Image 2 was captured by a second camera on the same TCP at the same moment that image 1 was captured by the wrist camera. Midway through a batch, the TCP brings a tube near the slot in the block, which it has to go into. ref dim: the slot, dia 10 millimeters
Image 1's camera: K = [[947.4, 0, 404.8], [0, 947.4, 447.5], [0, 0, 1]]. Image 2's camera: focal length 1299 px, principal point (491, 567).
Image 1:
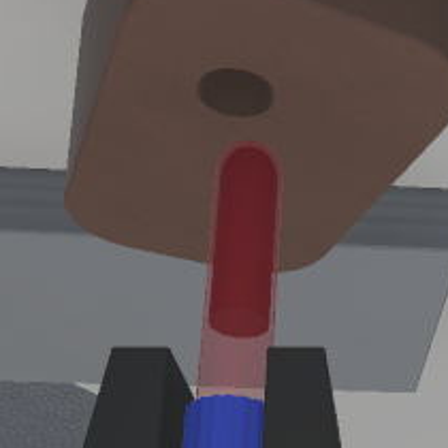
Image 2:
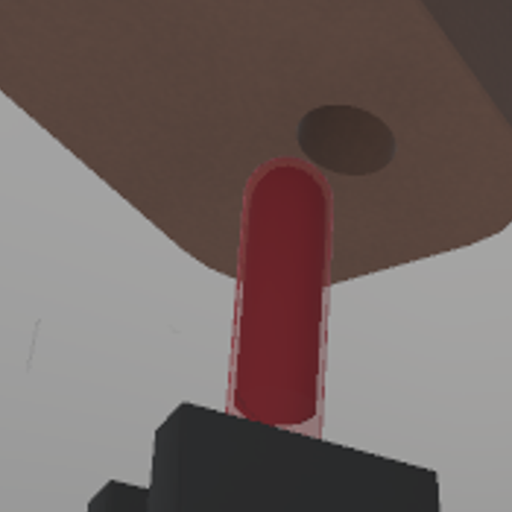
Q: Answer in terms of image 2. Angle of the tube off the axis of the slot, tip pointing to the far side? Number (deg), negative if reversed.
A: -2

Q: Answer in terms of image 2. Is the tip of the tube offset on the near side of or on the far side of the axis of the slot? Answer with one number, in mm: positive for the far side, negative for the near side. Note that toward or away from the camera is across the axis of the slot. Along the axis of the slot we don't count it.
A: -0.2

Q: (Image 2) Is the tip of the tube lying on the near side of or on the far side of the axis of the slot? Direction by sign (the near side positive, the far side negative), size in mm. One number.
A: 0.2

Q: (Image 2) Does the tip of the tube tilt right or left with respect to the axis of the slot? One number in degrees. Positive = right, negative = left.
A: -5

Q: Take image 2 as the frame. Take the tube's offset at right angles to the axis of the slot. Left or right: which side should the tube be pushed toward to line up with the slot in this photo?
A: right

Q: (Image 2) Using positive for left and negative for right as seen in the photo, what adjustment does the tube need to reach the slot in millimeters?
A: -4.9 mm
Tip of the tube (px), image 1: (251, 147)
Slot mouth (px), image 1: (236, 93)
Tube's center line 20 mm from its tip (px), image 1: (242, 279)
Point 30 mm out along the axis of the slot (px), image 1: (224, 309)
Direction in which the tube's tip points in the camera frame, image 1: [0.00, -0.93, 0.36]
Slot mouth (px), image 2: (346, 141)
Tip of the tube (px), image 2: (291, 167)
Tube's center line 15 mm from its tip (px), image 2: (282, 299)
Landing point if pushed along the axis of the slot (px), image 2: (298, 128)
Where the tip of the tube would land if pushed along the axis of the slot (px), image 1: (252, 115)
